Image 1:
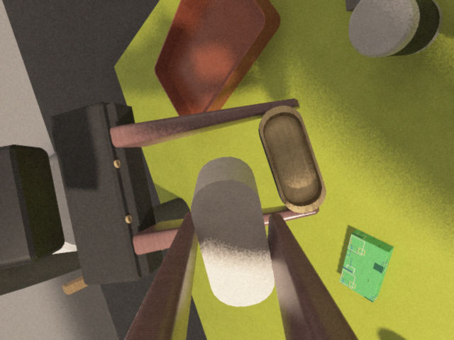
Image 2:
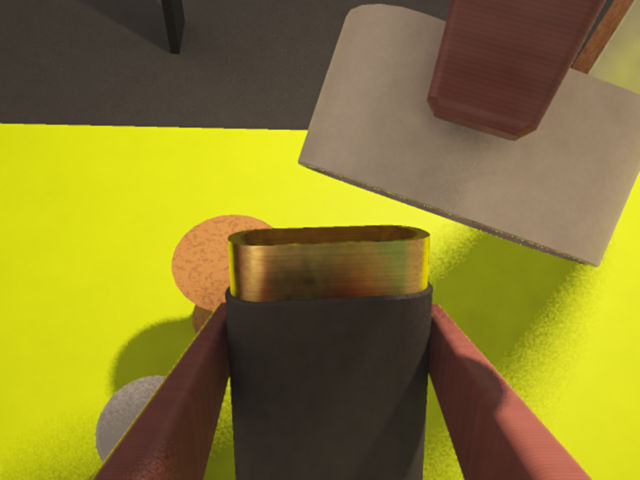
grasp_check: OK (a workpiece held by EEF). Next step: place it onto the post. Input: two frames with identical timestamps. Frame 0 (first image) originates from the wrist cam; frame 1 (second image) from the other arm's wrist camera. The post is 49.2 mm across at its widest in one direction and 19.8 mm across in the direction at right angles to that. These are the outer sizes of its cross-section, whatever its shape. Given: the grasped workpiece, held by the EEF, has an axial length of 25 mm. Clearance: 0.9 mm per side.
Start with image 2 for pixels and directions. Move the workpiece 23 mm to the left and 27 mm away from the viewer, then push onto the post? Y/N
No. Tilt the workpiece's back end 19° to the left and 9° toward the viewer, pivoting on its leading end. Roll it 9° anticlockwise, as seen from its back end. Then make that move, and slide it straight on.

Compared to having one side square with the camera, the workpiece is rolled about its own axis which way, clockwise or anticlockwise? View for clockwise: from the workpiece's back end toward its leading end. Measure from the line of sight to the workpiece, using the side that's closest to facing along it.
Anticlockwise

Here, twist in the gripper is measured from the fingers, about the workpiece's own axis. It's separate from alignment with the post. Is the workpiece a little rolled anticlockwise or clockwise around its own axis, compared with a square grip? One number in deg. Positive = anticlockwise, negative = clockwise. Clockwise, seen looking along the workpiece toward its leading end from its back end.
13
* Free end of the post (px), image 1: (292, 159)
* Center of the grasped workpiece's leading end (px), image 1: (233, 214)
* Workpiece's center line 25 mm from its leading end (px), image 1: (234, 248)
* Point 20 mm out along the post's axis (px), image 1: (294, 159)
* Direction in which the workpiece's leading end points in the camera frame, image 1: [0.00, -0.35, 0.94]
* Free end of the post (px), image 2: (330, 234)
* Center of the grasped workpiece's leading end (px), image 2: (441, 214)
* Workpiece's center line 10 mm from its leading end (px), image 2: (462, 160)
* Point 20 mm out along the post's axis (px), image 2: (330, 150)
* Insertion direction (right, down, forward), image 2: [0.01, 0.98, 0.22]
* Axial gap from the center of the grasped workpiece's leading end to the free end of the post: 10 mm
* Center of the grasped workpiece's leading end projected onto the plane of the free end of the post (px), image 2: (438, 267)
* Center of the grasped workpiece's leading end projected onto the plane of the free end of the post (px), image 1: (236, 210)
